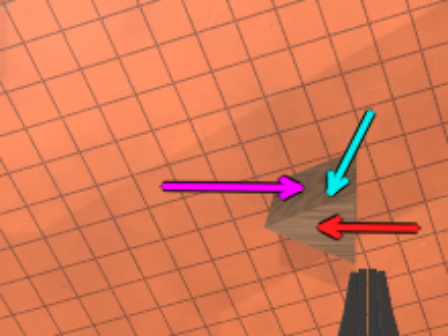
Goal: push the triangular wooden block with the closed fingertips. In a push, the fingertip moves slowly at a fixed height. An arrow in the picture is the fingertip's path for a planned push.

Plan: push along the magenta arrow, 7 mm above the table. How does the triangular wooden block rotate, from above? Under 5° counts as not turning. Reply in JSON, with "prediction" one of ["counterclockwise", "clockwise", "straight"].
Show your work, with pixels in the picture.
The push goes from (164, 186) to (298, 187).
In the picture, it goes mostly right.
The center of mass is at (327, 203). Projected to the push's height, it's at (329, 188).
The push's line passes through the center of mass.
Pushing right, through the center of mass, slides it with almost no turn.
Answer: {"prediction": "straight"}
